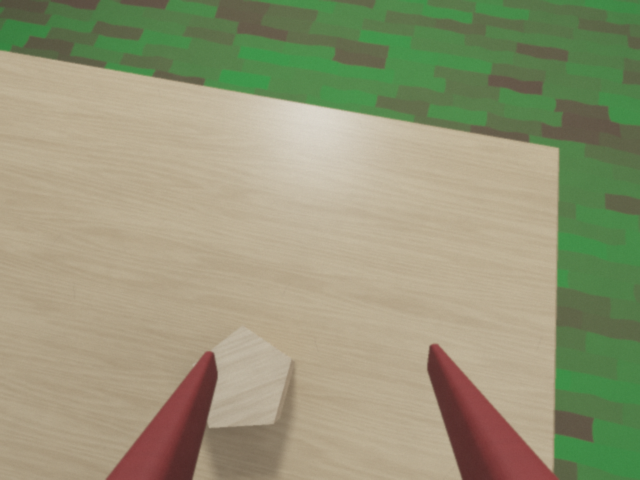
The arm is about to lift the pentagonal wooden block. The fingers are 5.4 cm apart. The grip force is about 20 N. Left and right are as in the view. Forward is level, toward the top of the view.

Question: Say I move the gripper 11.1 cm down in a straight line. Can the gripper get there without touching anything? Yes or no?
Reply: Yes
